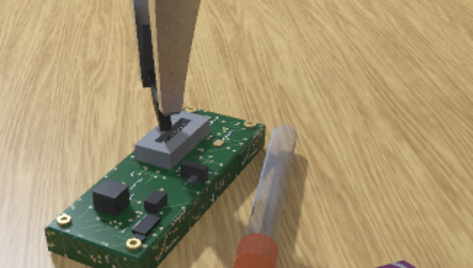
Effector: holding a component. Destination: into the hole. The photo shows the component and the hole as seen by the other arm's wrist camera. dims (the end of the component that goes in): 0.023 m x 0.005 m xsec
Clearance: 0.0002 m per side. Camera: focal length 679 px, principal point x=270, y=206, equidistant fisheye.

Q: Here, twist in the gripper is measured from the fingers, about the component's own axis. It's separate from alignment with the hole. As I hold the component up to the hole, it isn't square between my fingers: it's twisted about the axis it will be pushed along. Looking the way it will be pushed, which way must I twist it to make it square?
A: Counterclockwise
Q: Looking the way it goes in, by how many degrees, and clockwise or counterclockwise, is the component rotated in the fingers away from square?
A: It's rotated 8° clockwise away from square.
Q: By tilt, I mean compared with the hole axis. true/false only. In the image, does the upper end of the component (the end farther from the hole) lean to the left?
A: true
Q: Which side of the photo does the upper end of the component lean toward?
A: The left.
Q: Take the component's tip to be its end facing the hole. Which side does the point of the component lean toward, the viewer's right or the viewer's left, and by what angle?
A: The viewer's right, 4°
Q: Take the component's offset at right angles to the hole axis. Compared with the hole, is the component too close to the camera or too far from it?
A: Too far
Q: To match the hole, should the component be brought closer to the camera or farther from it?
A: Closer
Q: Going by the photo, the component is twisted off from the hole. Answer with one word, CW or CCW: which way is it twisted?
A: CCW
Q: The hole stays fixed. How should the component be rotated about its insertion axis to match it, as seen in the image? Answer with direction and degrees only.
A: clockwise 40 degrees
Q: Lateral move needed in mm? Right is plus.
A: 4.6 mm
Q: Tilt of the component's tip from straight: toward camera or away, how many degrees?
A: Away, 7°
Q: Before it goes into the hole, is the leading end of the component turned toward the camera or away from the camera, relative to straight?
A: away
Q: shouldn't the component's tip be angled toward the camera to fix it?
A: yes
